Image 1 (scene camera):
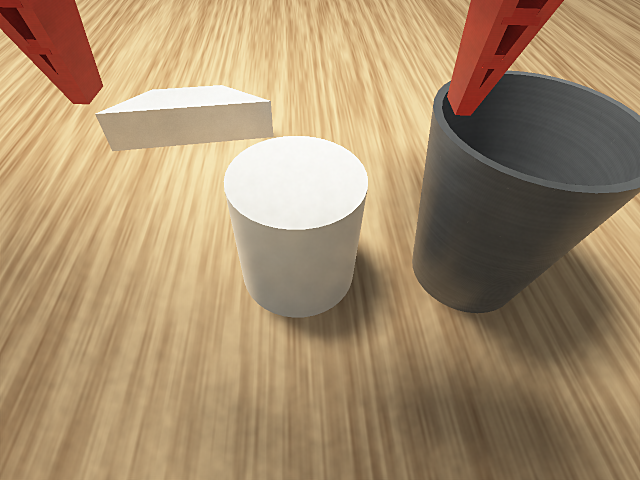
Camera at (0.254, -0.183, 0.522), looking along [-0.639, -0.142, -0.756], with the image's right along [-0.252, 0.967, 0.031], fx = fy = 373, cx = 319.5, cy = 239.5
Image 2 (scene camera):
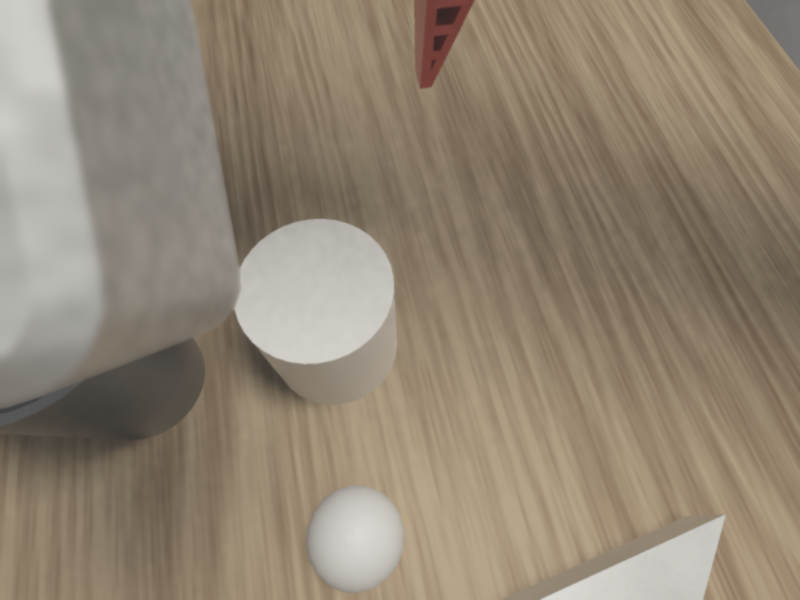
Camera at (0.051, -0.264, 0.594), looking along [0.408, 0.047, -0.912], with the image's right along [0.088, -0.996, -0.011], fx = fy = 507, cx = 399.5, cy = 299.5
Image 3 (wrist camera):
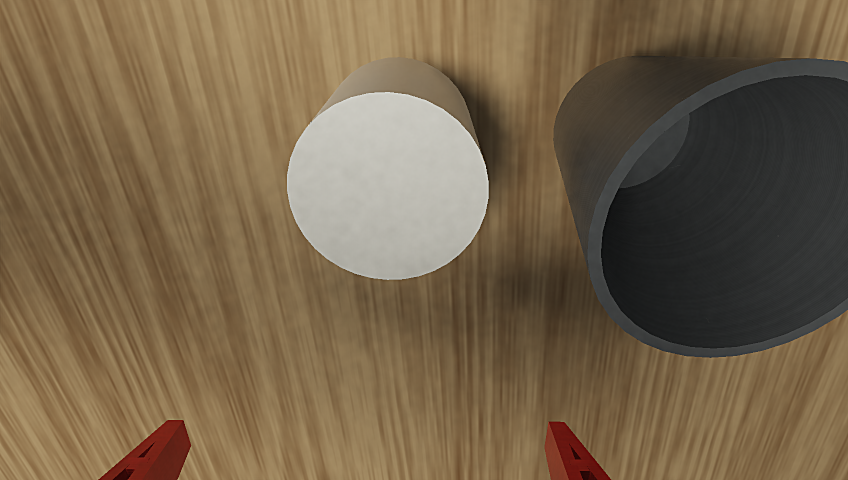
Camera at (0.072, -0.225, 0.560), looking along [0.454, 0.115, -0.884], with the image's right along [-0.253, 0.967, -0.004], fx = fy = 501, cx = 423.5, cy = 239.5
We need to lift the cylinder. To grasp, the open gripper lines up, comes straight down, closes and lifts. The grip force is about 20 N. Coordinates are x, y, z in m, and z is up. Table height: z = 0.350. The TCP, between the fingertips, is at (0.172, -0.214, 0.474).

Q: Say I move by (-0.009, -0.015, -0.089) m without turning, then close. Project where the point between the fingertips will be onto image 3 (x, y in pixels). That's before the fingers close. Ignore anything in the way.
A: (356, 226)

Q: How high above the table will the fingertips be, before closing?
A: 0.035 m

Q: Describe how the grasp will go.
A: It slips out as the fingers close.
